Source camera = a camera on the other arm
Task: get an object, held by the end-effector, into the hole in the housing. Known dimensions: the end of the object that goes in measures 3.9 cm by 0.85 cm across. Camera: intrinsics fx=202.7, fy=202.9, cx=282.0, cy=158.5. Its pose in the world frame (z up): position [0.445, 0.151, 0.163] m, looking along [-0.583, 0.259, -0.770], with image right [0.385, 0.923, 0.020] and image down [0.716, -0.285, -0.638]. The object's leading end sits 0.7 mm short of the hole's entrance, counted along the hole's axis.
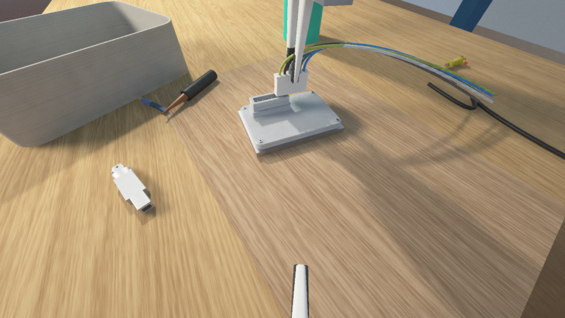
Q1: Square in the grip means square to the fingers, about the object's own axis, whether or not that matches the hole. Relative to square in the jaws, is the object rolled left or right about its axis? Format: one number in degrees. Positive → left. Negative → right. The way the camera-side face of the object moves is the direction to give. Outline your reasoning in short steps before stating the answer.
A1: Across its leading end, its midline runs from (275, 94) to (304, 89)
Square in the fingers, that would run from (275, 94) to (304, 89)
So it's rolled about 0°
Final answer: 0
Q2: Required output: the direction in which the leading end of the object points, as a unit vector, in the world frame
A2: [0.00, -0.03, -1.00]
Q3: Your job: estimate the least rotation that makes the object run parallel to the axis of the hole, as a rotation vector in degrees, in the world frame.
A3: [2, 0, 0]
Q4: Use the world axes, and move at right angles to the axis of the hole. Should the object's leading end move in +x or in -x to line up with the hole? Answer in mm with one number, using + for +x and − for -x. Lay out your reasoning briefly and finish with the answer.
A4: Move right ≈ -24.9 mm, along [0.38, 0.92, 0.00]
Move away from the camera ≈ -9.8 mm, along [-0.92, 0.38, 0.00]
x: -24.9 × 0.38 + -9.8 × -0.92 = -0.4 mm
Final answer: -0.4
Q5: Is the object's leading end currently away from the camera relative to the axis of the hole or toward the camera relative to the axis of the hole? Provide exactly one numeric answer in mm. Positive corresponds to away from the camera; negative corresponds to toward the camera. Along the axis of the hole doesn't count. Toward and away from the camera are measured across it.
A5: 9.8
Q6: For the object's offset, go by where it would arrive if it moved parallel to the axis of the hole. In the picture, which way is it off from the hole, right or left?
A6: right
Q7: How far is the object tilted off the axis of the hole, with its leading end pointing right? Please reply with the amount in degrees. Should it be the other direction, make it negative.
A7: -1
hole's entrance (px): (269, 96)
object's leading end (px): (290, 92)
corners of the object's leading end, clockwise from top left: (274, 93), (302, 87), (306, 91), (276, 96)
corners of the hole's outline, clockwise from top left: (252, 98), (283, 91), (286, 95), (254, 102)
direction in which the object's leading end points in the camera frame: [-0.05, 0.65, 0.76]
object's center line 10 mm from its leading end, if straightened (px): (290, 84)
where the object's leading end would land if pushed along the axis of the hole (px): (290, 92)
